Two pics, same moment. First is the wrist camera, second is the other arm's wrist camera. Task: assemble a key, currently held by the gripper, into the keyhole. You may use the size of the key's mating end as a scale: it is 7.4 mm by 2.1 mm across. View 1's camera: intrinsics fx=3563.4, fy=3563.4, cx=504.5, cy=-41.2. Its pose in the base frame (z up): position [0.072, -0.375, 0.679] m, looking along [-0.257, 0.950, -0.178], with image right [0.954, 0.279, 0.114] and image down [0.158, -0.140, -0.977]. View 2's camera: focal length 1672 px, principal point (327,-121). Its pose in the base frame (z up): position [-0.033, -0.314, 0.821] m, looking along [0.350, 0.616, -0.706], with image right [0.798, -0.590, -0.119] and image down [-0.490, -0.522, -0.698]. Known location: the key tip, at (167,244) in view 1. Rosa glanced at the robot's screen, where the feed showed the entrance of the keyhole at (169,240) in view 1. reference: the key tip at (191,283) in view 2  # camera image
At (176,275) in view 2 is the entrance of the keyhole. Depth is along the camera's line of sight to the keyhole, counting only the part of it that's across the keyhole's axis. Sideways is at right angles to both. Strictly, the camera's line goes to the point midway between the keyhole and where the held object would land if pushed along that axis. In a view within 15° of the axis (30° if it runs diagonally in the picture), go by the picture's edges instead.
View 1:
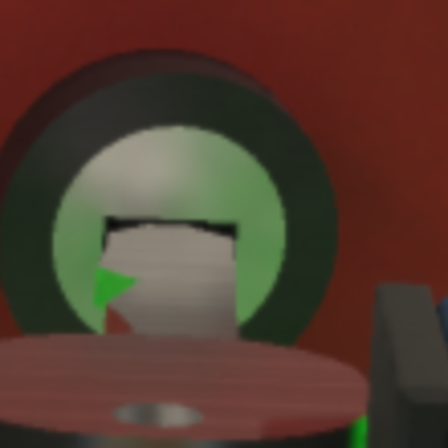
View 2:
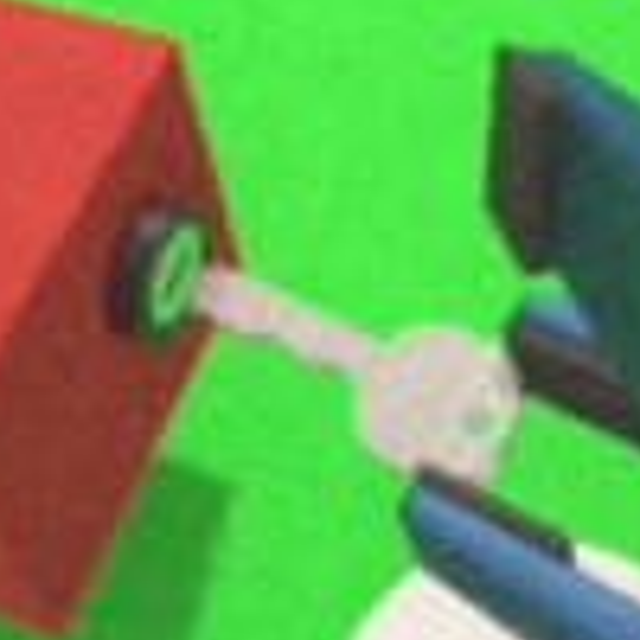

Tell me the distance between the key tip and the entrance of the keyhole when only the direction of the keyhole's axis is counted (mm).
2.8
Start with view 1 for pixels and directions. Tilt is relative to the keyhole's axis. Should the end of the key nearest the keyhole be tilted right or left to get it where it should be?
left
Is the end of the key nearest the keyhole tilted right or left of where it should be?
right
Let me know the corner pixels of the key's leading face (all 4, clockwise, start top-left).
(148,224), (187,226), (185,263), (146,262)
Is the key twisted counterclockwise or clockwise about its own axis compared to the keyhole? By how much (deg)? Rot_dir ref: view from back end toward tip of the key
2° counterclockwise
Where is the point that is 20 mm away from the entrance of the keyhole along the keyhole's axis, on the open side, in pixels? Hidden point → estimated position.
(231,346)
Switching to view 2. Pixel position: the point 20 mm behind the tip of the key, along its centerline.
(312,343)
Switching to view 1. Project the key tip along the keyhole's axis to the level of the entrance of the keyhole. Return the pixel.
(159,231)
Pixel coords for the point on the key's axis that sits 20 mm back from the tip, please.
(162,323)
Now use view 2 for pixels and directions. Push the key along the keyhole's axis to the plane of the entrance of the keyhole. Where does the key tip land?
(173,277)
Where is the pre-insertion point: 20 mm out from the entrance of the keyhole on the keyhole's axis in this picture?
(310,317)
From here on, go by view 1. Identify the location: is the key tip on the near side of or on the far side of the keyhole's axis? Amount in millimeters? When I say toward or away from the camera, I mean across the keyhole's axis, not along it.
0.8 mm to the near side
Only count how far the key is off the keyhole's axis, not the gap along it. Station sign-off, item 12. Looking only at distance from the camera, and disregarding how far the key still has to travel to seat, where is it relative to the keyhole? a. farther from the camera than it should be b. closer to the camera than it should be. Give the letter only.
b
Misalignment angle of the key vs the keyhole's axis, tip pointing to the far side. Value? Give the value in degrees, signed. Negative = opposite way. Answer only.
9
